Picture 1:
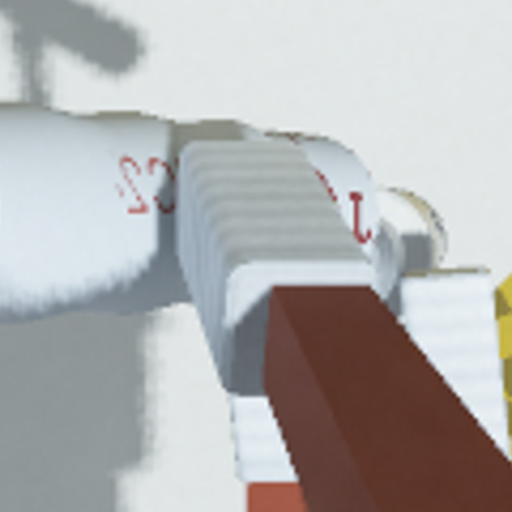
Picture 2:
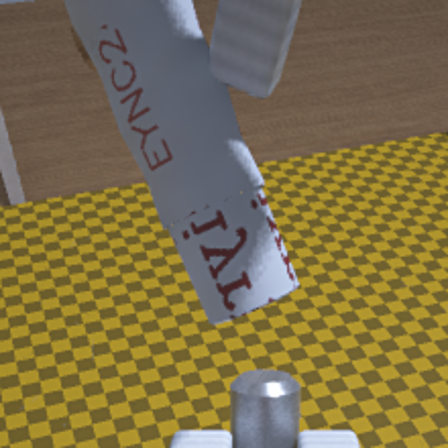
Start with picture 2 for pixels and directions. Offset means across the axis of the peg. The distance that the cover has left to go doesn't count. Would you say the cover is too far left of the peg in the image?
Yes
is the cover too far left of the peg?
yes
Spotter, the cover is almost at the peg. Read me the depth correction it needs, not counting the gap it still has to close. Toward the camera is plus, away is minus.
+5.3 mm
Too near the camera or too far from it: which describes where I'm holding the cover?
Too far from it.
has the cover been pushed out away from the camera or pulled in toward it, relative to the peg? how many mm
pushed out away from the camera, 5.3 mm
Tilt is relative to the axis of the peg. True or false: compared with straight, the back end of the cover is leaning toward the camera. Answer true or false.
false
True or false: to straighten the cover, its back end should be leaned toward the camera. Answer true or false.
true
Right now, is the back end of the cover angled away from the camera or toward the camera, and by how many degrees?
Away from the camera, 3 degrees
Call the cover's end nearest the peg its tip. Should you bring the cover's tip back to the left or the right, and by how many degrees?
The left, 23°
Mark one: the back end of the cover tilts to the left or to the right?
left
